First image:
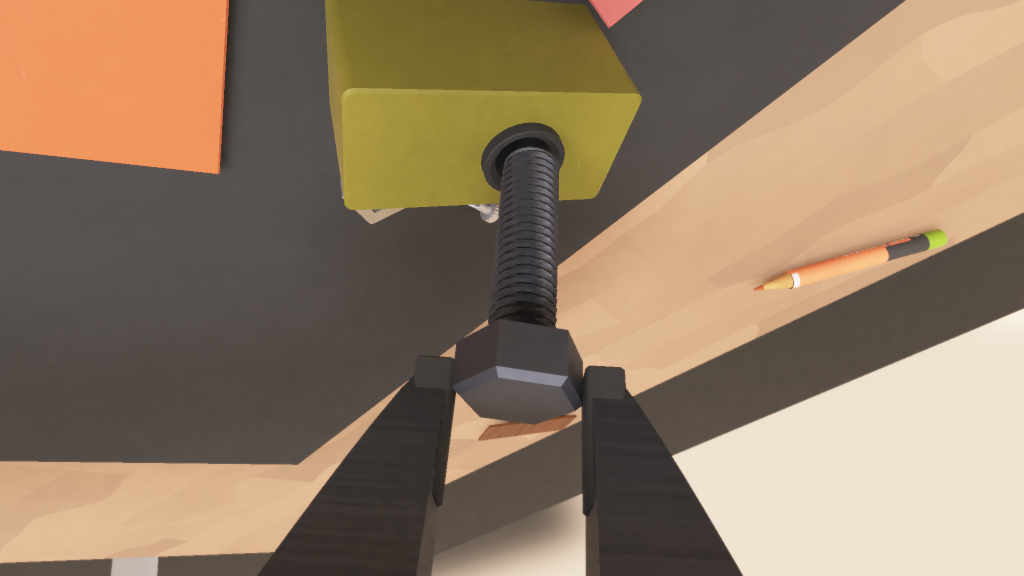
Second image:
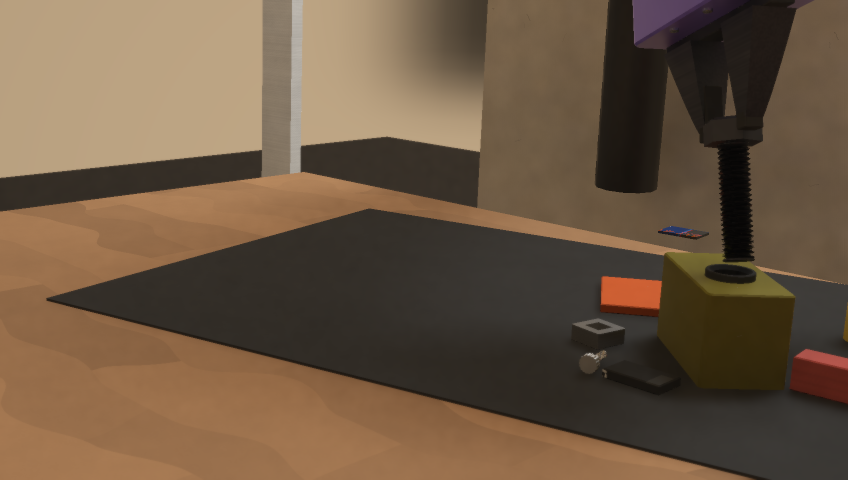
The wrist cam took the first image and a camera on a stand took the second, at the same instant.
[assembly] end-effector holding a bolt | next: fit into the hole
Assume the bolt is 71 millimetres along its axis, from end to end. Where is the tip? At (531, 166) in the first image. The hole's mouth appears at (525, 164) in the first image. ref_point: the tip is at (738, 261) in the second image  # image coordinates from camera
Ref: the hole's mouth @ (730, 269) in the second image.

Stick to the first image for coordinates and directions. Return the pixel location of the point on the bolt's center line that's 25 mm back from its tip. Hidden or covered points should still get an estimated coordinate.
(527, 235)
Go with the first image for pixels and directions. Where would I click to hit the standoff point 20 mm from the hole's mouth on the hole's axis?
(545, 216)
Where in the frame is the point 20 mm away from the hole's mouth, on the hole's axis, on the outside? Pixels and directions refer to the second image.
(735, 230)
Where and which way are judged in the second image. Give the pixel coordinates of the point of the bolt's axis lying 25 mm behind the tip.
(736, 210)
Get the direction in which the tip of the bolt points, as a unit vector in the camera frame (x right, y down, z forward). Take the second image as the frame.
[0.02, 1.00, -0.09]
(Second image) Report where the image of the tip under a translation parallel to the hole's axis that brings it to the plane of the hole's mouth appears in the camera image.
(737, 270)
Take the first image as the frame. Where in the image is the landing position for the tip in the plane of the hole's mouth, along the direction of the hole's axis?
(526, 155)
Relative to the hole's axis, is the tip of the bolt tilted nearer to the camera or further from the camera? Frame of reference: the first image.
Further
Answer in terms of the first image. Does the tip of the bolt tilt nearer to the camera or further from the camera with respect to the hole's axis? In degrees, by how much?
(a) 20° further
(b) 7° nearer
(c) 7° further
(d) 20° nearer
c
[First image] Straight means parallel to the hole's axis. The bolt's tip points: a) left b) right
b
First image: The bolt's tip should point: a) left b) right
a
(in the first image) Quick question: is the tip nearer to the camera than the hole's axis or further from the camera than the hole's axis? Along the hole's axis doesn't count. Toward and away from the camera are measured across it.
Nearer
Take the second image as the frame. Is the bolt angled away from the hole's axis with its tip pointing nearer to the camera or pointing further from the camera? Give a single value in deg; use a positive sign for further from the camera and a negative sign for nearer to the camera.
-17
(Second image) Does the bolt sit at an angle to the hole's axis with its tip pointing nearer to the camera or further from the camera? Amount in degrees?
17° nearer
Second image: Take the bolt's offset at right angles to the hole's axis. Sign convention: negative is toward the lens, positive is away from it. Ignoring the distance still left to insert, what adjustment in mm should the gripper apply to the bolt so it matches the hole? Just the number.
-1.5
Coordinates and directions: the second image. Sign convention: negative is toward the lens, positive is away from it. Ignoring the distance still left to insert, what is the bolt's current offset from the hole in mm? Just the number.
1.5
